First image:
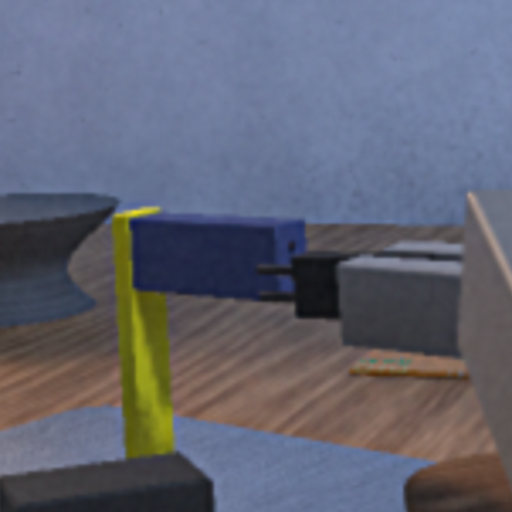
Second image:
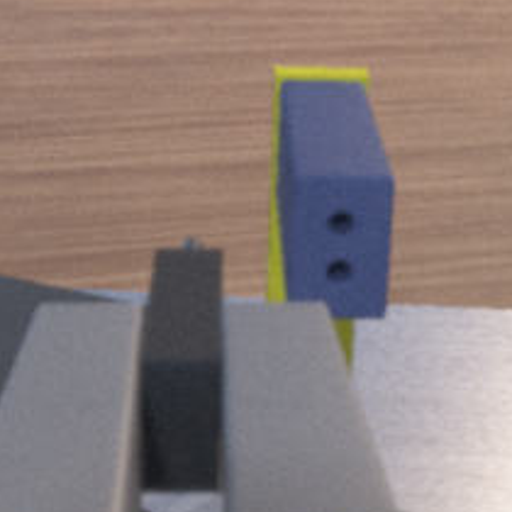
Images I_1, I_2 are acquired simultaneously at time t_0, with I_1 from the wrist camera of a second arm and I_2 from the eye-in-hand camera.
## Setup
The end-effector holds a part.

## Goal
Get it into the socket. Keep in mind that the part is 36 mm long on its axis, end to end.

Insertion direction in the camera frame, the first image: [-0.78, 0.01, 0.62]

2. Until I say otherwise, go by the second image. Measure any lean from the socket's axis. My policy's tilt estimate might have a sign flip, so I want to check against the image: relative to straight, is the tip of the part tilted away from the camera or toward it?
The tip is tilted away from the camera.

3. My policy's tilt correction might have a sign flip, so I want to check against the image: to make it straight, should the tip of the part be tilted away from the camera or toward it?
The tip should be tilted toward the camera.
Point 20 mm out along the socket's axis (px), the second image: (355, 330)
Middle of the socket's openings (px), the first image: (293, 260)
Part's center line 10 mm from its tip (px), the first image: (304, 284)
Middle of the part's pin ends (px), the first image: (260, 283)
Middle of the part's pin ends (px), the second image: (192, 271)
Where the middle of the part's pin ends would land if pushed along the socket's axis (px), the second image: (193, 262)
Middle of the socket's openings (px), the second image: (340, 249)
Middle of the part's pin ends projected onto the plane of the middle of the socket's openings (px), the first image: (249, 282)
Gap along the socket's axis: 2.5 mm

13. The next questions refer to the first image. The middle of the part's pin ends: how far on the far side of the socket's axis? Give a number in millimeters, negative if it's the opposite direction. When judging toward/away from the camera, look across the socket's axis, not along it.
-13.8

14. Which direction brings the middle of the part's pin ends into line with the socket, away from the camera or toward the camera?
Away
